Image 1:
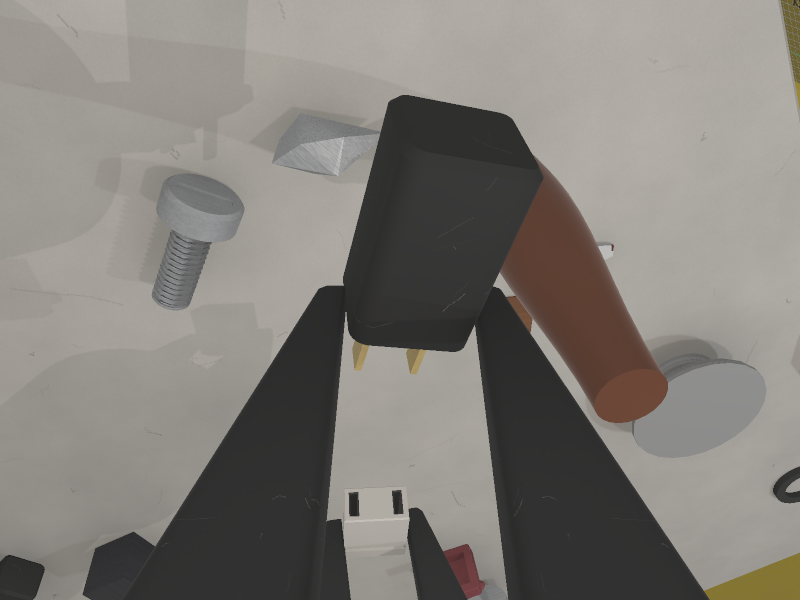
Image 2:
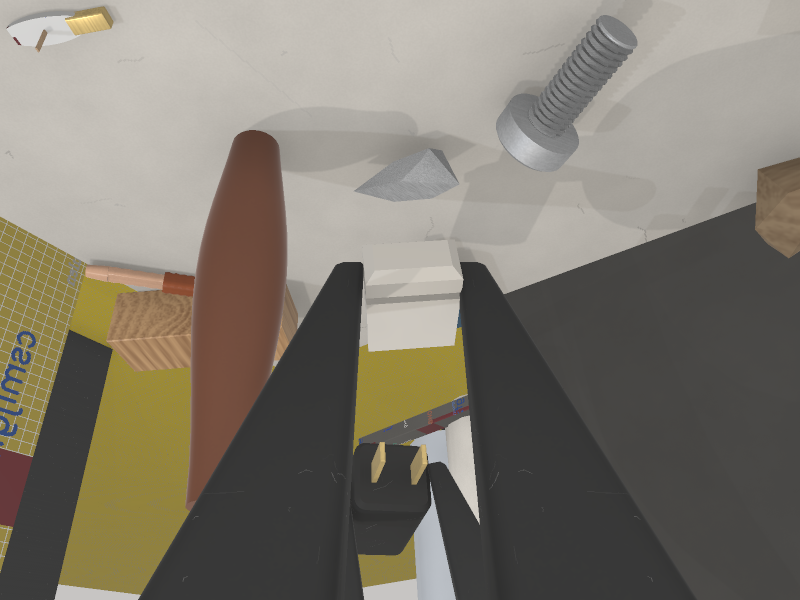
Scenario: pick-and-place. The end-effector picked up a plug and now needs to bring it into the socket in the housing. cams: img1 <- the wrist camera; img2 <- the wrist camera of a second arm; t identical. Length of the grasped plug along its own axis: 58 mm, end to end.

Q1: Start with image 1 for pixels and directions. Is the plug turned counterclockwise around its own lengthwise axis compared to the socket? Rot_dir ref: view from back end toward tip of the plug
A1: Yes
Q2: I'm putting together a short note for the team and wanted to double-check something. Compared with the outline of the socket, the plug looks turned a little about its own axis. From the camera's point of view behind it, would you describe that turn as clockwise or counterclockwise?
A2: Counterclockwise
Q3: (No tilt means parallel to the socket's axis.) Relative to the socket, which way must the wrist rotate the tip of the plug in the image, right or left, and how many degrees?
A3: Right, 11 degrees
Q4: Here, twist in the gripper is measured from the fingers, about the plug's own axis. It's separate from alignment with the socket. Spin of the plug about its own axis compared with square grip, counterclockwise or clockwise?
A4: Counterclockwise
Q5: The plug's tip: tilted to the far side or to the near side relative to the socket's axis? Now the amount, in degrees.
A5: Near side, 1°
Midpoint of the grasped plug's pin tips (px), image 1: (383, 362)
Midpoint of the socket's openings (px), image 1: (375, 503)
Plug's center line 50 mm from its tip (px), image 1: (451, 172)
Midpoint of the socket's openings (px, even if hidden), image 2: (408, 329)
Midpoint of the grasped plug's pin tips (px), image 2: (403, 452)
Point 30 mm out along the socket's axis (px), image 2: (406, 399)
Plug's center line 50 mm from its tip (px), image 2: (373, 516)
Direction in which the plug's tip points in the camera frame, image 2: [0.21, -0.64, -0.74]
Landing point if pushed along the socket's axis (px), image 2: (408, 329)
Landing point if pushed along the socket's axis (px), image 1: (375, 502)
